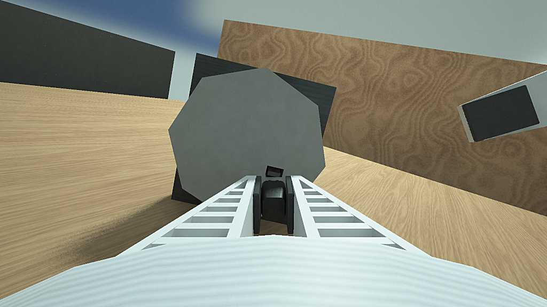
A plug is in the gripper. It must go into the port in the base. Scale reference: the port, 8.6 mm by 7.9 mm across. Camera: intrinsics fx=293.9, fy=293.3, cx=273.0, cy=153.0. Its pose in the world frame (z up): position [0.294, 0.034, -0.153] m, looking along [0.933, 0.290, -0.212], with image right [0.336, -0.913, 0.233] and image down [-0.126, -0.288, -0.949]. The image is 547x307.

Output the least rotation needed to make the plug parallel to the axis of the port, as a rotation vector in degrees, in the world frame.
[0, 0, 0]
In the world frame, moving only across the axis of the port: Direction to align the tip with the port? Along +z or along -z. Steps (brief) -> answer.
Move right ≈ 0.2 mm, along [0.34, -0.91, 0.23]
Move to the far side ≈ -2.6 mm, along [0.08, -0.22, -0.97]
z: 0.2 × 0.23 + -2.6 × -0.97 = 2.6 mm
Final answer: +z
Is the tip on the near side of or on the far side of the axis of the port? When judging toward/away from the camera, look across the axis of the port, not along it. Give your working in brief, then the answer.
Tip at (273, 184), port at (273, 174)
Gap along the axis ≈ 7.6 mm
Pushed straight in, it lands at (273, 179)
Its miss has a component of 4.8 px to the far side
Scale that way ≈ 1.87 px/mm
Offset = 4.8 / 1.87 = 2.6 mm
Final answer: far side
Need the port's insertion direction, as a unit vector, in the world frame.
[0.94, 0.35, 0.00]
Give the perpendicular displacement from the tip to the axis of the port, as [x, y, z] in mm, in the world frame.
[-0.2, 0.4, 2.5]
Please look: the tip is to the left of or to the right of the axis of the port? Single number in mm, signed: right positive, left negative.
-0.2
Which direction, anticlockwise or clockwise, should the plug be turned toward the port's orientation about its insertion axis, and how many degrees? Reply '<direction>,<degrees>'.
clockwise,13
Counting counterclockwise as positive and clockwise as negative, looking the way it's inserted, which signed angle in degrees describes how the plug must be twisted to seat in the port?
-13°
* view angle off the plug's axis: 19°
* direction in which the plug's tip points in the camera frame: [0.00, -0.22, 0.98]
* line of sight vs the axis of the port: 17°
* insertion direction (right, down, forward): [0.00, -0.22, 0.98]
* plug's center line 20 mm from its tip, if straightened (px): (273, 199)
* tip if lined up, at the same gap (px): (273, 179)
